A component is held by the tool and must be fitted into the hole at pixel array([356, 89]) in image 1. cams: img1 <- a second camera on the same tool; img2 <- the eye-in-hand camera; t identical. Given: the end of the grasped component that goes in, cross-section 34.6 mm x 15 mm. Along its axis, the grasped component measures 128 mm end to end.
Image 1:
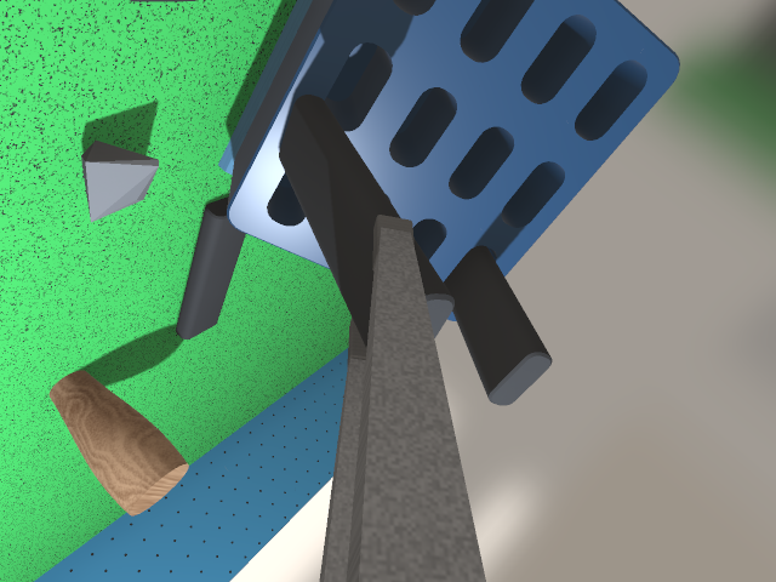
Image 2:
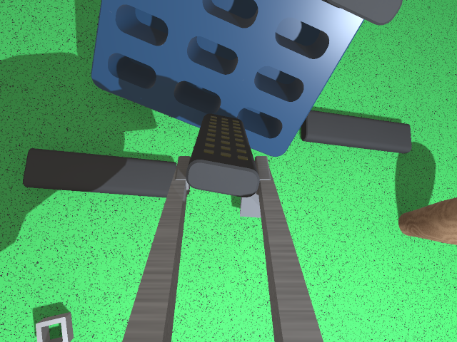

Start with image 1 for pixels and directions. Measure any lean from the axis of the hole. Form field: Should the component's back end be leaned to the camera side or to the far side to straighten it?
The back end should be leaned 10° to the camera side.
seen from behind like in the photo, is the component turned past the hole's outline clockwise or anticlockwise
anticlockwise
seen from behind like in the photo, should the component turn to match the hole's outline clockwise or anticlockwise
clockwise
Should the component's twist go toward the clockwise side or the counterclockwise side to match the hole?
clockwise
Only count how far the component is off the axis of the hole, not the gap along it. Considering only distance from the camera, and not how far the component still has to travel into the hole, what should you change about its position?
Move it closer to the camera
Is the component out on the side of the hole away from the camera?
Yes
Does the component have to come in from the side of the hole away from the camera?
Yes
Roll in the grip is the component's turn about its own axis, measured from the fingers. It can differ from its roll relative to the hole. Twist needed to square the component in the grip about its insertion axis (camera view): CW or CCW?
CCW
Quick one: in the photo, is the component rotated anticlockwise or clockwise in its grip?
It's rotated clockwise in its grip.
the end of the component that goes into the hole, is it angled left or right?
left
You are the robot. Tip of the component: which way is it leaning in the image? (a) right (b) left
b
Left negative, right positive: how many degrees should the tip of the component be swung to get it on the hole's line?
11°
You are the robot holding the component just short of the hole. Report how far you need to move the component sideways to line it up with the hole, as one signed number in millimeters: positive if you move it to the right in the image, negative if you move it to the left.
+28 mm
